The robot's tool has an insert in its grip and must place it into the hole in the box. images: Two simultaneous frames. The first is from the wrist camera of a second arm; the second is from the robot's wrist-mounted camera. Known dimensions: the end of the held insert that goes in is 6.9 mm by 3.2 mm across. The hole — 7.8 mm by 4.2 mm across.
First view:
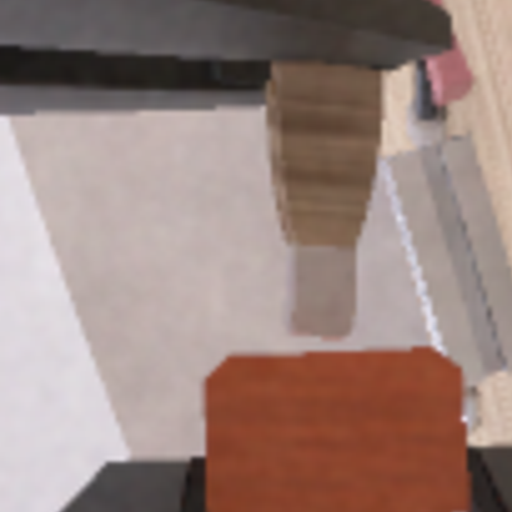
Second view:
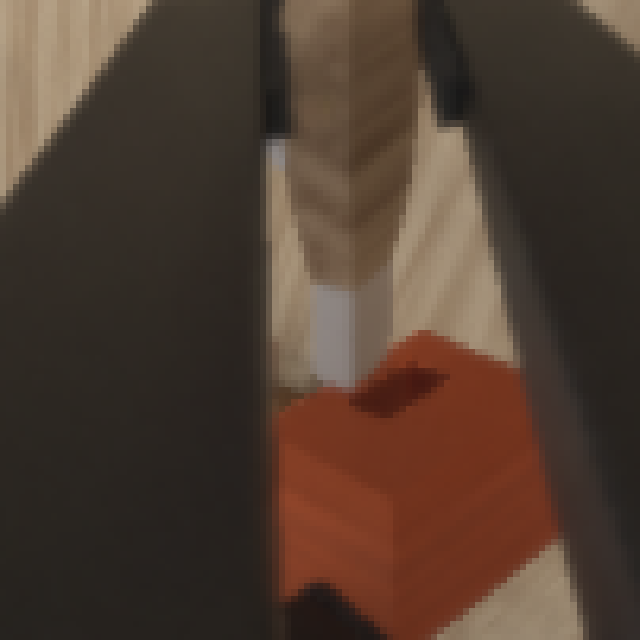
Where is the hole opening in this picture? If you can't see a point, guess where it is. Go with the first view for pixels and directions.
(343, 353)

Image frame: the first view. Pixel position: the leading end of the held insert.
(319, 336)

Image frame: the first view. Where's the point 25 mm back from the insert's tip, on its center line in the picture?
(324, 111)

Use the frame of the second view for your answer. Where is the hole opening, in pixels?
(398, 387)

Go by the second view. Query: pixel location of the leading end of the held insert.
(353, 369)

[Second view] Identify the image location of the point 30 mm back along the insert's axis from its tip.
(353, 44)

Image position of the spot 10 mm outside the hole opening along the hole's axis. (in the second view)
(397, 293)

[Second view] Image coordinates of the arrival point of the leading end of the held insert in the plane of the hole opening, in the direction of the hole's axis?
(353, 388)

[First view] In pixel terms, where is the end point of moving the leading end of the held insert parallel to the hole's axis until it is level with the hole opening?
(319, 355)

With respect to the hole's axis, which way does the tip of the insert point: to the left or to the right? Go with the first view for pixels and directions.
Left

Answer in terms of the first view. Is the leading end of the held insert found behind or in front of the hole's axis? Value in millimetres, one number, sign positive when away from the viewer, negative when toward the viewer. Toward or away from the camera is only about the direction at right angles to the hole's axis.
2.6

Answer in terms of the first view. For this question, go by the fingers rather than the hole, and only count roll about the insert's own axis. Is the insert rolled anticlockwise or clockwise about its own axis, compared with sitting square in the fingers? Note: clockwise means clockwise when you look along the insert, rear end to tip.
Clockwise

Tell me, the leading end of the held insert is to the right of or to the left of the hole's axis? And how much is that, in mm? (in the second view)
Left, 3.5 mm

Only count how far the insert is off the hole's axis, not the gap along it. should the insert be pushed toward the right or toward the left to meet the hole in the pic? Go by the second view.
toward the right
